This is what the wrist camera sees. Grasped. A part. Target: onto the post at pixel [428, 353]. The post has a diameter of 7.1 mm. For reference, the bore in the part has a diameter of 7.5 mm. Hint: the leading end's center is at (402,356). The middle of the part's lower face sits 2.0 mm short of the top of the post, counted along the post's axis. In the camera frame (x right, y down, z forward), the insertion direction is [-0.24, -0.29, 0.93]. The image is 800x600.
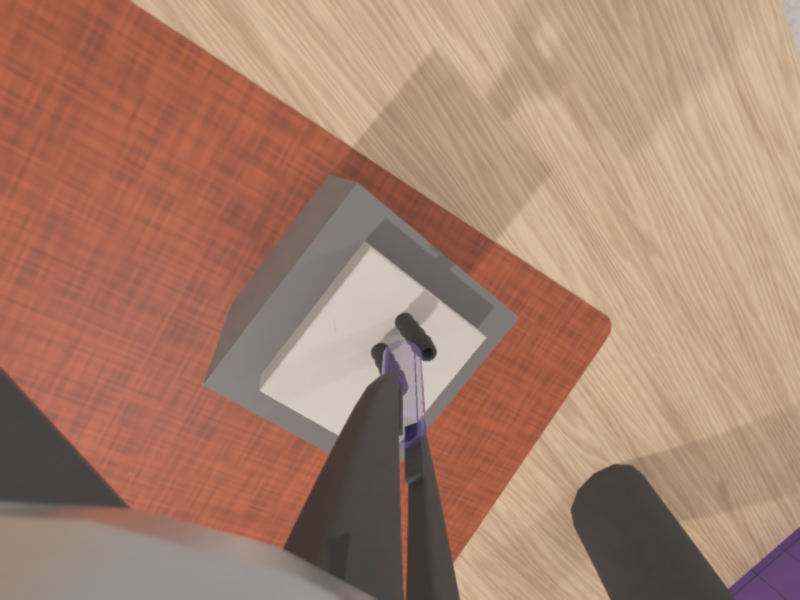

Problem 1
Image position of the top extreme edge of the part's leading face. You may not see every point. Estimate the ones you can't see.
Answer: (402,339)
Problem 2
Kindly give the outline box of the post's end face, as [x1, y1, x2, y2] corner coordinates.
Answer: [419, 344, 436, 361]
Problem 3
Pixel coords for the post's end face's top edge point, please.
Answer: (428,344)
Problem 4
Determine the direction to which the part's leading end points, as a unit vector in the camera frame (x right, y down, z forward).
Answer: [0.00, -0.42, 0.91]
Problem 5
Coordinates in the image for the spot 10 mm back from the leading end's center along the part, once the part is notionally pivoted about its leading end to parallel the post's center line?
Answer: (411,371)
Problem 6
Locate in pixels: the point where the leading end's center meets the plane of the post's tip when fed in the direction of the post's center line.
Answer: (400,353)
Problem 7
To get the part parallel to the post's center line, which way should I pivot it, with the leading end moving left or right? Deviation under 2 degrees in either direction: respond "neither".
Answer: left
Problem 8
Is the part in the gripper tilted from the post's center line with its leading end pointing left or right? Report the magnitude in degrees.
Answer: right, 14 degrees
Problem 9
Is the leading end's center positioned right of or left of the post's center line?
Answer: left
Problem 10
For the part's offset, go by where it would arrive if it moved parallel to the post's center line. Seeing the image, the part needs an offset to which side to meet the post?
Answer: The right
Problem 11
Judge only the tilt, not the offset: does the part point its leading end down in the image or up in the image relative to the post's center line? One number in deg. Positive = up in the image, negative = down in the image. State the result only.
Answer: 8
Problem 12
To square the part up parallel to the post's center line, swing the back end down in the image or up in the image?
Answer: up
